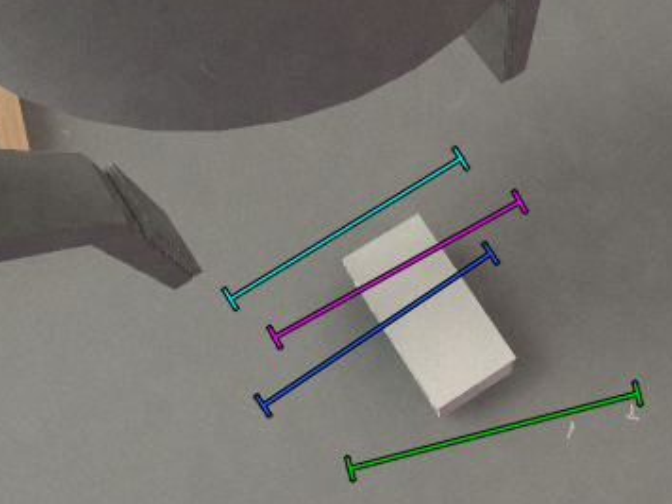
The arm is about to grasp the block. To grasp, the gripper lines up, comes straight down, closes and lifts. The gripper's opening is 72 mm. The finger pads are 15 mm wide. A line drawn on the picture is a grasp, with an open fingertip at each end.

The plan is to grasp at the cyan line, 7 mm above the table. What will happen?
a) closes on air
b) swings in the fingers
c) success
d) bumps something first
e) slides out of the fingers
a
